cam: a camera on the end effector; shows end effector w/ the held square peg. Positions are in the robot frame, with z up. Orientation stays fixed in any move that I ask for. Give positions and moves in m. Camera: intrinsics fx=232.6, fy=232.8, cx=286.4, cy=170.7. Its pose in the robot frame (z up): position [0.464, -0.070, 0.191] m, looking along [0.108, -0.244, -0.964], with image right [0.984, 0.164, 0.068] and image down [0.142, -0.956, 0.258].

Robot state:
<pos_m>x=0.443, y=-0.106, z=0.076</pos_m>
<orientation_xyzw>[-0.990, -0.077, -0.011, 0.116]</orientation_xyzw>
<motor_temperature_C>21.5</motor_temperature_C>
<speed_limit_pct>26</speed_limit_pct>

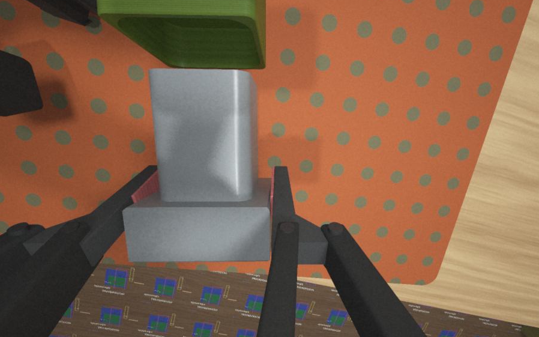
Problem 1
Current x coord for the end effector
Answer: 0.443 m
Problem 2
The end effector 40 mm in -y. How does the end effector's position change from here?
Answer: x=0.000, y=-0.040, z=0.000
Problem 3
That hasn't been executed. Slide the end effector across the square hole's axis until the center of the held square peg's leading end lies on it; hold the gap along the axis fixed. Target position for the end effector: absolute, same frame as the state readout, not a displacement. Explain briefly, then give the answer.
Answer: Now at x=0.443, y=-0.106, z=0.076
Move by x=0.000, y=0.002, z=0.011
x: 0.443 + 0.000 = 0.443
y: -0.106 + 0.002 = -0.104
z: 0.076 + 0.011 = 0.087
Final answer: x=0.443, y=-0.104, z=0.087
